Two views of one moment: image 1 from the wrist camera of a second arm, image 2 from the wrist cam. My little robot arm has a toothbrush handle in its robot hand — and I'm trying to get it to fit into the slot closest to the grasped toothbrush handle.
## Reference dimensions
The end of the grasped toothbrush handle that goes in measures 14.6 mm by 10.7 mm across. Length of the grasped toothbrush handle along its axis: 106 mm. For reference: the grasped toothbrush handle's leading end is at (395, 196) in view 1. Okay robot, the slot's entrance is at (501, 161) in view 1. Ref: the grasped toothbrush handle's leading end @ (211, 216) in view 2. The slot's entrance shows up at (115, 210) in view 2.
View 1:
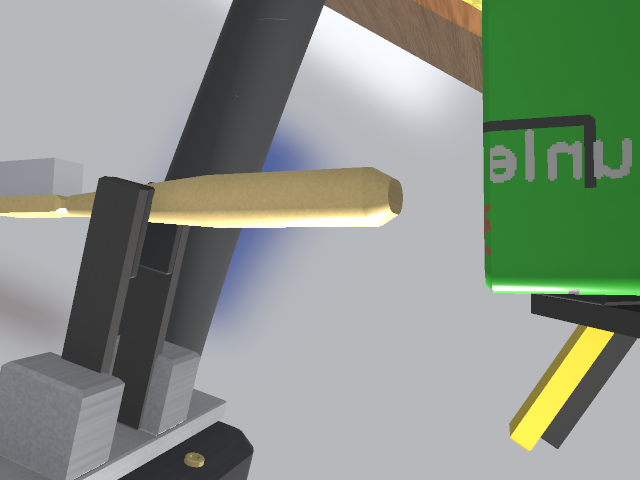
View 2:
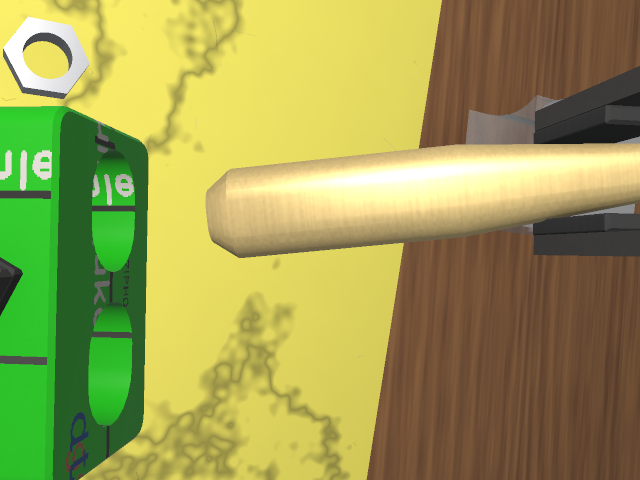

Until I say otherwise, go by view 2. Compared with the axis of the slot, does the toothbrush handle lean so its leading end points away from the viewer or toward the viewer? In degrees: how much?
toward, 1°
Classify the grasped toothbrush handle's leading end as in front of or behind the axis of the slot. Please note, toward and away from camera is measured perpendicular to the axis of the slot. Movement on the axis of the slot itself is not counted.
in front
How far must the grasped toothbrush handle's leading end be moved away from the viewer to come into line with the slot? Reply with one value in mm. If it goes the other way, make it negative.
5.8
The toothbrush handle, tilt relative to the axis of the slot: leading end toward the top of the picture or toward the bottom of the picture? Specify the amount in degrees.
down, 6°
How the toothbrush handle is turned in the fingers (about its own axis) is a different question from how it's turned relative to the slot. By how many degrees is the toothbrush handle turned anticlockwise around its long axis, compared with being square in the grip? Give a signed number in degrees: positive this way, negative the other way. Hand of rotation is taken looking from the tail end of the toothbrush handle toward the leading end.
5
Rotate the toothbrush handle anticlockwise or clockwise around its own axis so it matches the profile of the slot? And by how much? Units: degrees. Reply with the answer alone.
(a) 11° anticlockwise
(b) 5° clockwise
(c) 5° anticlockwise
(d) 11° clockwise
b
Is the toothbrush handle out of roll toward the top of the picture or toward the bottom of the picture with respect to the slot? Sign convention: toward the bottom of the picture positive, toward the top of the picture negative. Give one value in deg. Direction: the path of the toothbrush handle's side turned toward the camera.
5
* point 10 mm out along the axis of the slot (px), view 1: (445, 163)
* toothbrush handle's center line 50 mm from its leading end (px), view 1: (177, 202)
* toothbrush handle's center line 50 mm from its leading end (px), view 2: (523, 184)
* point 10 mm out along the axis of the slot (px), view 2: (170, 211)
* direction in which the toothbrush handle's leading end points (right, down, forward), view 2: [-0.99, 0.10, 0.09]
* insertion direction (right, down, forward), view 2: [-0.99, -0.01, 0.10]
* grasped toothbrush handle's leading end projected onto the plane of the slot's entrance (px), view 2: (100, 215)
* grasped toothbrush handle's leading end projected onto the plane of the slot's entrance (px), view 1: (501, 193)
